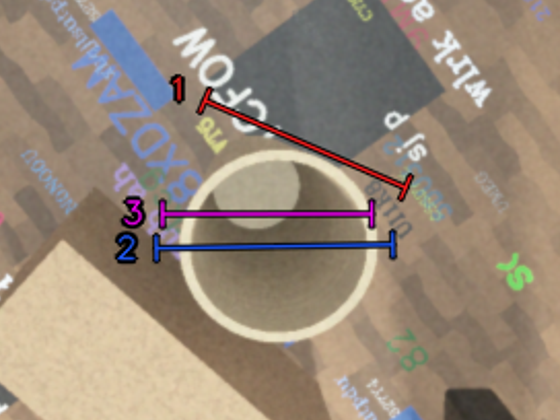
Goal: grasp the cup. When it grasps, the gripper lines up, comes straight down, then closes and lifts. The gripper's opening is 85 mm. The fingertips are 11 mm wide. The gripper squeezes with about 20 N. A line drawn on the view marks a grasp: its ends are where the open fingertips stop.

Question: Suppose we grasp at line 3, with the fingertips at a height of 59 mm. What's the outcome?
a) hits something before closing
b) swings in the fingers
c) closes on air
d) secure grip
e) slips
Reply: d
